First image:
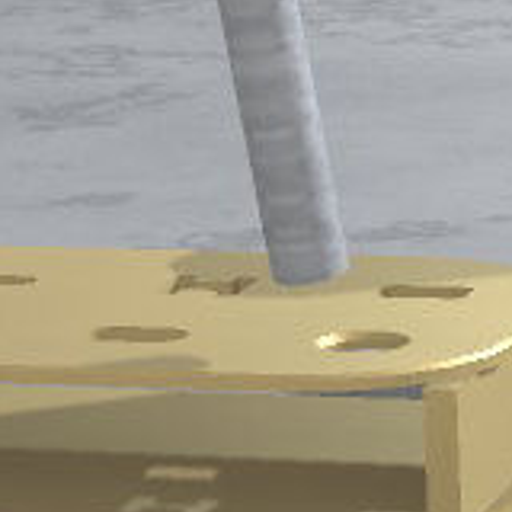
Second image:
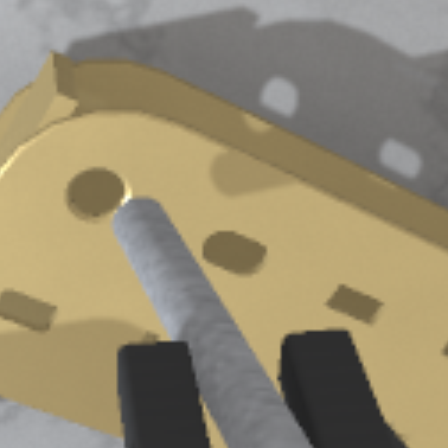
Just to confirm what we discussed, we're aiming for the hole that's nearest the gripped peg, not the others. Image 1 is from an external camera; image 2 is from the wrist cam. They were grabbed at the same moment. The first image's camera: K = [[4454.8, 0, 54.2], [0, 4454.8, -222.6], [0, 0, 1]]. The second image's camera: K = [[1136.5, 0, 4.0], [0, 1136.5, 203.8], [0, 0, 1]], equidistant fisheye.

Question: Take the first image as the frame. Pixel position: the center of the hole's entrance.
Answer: (362, 341)

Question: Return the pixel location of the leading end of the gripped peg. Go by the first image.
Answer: (310, 272)

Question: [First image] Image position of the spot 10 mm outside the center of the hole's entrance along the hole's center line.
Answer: (358, 232)

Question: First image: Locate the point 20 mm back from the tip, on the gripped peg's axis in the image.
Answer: (268, 60)

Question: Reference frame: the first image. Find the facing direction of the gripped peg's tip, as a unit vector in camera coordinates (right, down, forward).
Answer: [0.20, 0.96, 0.19]

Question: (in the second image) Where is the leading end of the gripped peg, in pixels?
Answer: (138, 221)

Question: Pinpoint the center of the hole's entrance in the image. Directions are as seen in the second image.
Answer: (98, 195)

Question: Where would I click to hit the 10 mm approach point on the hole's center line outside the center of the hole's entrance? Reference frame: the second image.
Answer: (104, 238)

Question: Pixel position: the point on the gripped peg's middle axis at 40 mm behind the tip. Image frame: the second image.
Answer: (250, 413)

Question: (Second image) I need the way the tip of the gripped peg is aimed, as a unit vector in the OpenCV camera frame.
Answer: [-0.17, -0.46, 0.87]

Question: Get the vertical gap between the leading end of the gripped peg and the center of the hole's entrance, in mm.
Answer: 6.8 mm

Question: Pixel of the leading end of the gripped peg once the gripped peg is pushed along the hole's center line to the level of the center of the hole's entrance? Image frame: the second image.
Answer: (132, 192)

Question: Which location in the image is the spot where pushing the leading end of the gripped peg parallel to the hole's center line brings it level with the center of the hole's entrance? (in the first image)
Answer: (313, 346)

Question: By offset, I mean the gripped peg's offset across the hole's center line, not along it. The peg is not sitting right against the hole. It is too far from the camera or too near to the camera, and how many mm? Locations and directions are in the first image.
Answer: Too near to the camera, by 1.2 mm.

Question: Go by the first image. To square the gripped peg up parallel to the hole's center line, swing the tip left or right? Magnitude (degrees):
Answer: left, 8 deg

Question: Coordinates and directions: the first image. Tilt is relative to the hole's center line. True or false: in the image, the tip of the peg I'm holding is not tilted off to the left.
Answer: True

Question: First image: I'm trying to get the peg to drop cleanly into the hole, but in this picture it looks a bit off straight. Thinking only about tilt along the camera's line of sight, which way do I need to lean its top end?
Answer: Away from the camera

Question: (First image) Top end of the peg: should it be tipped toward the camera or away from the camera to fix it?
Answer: away

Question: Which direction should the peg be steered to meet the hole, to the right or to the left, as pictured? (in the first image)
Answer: It should be steered to the right.

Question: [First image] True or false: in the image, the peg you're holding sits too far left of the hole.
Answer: True

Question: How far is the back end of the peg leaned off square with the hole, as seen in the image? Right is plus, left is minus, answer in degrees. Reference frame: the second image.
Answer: 10°
